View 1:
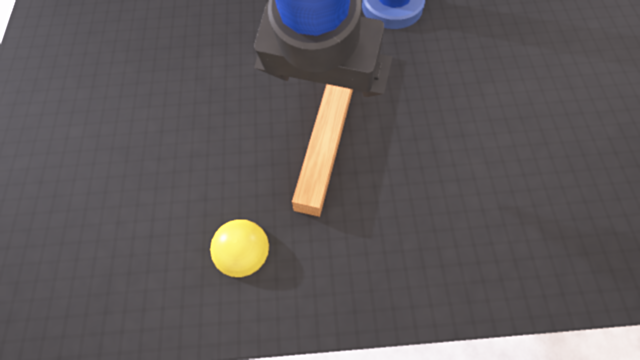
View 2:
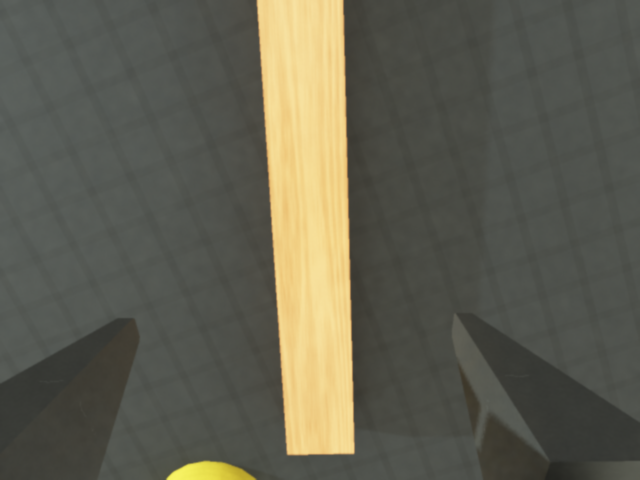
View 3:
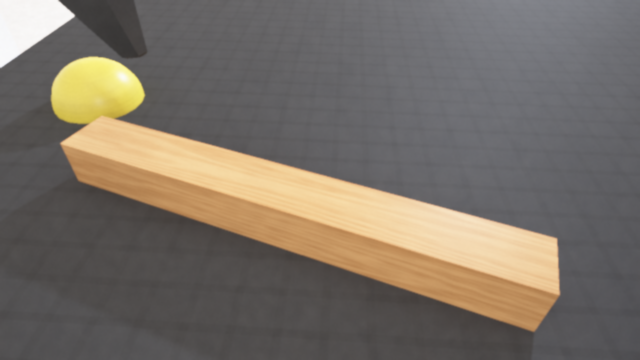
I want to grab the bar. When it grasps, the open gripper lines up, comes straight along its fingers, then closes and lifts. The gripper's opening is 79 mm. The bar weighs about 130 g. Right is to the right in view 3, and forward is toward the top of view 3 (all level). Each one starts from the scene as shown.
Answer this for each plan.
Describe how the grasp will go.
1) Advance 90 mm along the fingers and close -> It's held firmly, and lifts cleanly.
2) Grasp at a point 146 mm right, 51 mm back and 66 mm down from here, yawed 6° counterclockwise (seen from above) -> The fingers miss it, and close on air.
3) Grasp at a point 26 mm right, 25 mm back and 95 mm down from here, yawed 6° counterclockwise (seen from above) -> It's held firmly, and lifts cleanly.
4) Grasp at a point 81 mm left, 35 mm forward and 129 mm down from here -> A finger hits the table on the way in.
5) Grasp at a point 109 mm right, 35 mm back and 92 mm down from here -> It's held firmly, and lifts cleanly.
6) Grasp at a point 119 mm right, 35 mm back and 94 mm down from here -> It's held firmly, and lifts cleanly.
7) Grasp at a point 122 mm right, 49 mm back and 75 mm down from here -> The fingers miss it, and close on air.
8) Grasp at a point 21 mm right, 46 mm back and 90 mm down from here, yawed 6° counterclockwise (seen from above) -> A finger hits the bar on the way in.
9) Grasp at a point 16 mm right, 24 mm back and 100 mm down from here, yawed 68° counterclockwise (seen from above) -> A finger hits the bar on the way in.
